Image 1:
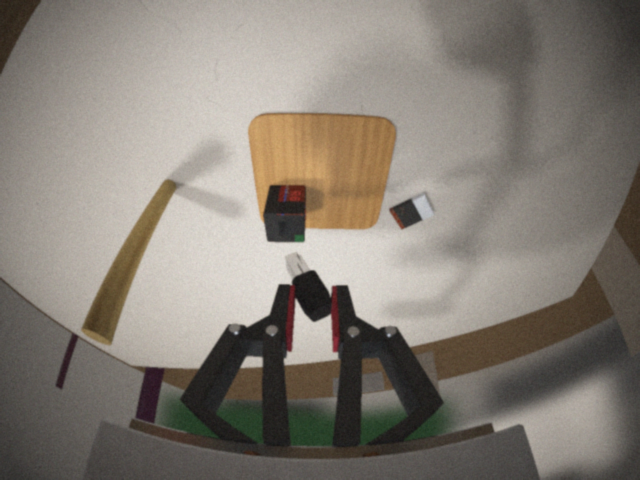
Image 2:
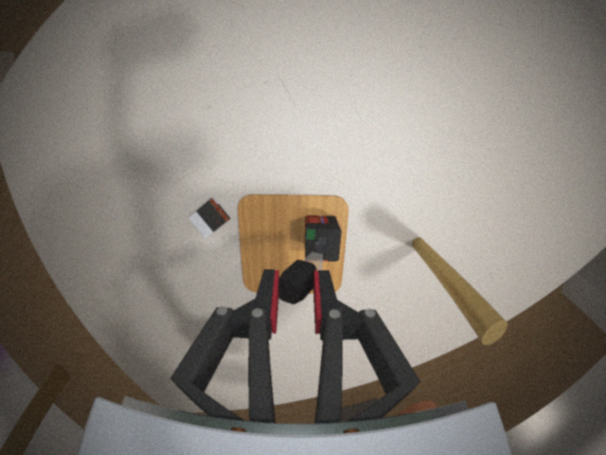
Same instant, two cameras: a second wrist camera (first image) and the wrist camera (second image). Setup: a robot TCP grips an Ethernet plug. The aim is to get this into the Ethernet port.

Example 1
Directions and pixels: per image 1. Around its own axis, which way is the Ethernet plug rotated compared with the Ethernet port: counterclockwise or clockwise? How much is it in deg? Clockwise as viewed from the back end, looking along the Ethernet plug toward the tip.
0°

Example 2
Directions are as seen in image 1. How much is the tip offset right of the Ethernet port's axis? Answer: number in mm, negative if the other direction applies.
5.5
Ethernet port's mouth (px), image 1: (284, 229)
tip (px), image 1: (291, 260)
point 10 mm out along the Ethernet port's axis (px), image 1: (283, 241)
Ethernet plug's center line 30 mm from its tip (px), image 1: (317, 305)
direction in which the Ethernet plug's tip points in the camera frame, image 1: [-0.47, -0.65, 0.59]
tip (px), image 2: (317, 261)
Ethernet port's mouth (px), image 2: (323, 245)
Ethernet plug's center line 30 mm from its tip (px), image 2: (291, 287)
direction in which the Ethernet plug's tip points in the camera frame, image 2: [0.45, -0.31, 0.83]
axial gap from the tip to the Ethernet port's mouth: 23.0 mm
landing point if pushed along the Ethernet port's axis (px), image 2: (314, 245)
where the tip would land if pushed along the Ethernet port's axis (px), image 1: (293, 229)

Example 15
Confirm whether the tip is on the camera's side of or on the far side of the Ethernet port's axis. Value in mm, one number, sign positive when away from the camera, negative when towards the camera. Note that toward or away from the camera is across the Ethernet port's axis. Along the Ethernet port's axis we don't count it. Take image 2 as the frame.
-1.4

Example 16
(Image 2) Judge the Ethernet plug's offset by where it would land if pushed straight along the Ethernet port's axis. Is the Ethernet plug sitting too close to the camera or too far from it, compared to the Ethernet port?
Too close
